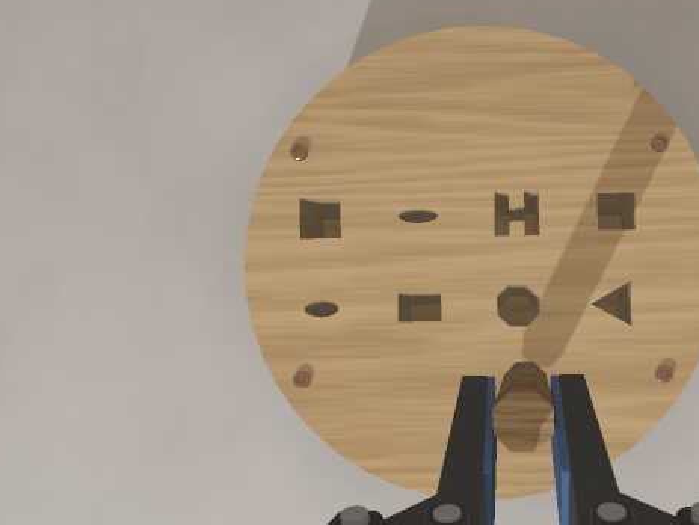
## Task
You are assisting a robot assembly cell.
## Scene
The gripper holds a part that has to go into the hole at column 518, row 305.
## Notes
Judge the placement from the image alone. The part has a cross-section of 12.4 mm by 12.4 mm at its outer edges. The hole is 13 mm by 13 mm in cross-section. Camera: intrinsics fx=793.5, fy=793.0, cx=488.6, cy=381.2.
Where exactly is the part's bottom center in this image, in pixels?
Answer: (525, 382)
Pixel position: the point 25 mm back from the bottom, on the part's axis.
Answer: (524, 391)
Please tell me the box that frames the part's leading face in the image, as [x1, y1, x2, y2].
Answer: [504, 361, 546, 402]
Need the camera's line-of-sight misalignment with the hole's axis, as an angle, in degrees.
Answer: 6.3
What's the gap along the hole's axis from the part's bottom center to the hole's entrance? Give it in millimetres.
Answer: Can't tell exactly when looking along the axis: roughly 0 to 13 mm. A look from the side would help.
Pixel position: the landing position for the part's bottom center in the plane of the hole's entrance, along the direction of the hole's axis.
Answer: (525, 382)
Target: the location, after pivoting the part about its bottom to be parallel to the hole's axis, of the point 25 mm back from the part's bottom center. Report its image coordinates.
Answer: (526, 381)
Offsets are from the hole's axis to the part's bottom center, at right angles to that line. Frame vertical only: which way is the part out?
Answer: Toward the bottom
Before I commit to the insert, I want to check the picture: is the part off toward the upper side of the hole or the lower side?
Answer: It's off toward the lower side in the picture.
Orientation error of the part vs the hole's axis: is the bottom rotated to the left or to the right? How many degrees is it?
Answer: 1.1° right
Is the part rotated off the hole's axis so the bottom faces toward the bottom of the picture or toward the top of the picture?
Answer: Up
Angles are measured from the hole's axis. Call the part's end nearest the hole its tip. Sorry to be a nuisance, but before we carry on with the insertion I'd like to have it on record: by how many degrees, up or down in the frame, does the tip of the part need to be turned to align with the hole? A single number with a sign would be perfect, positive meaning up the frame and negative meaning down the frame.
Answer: -6.6°
